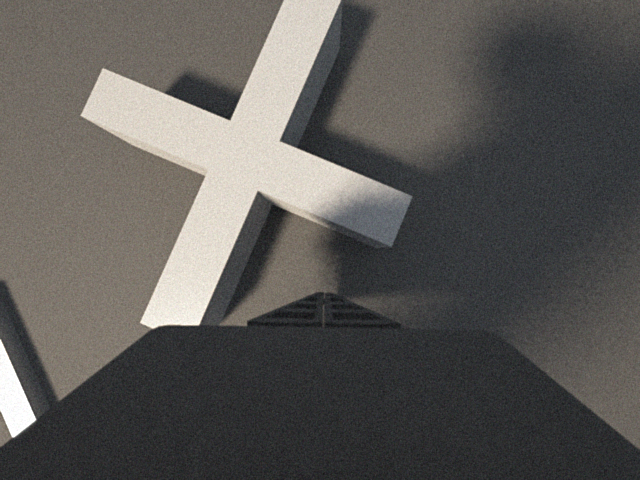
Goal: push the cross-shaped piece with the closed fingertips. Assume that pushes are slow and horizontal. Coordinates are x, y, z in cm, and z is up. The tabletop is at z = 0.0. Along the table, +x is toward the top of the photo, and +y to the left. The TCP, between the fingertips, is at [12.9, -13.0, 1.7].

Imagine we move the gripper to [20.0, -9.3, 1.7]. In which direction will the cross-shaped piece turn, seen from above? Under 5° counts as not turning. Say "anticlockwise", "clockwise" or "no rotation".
no rotation
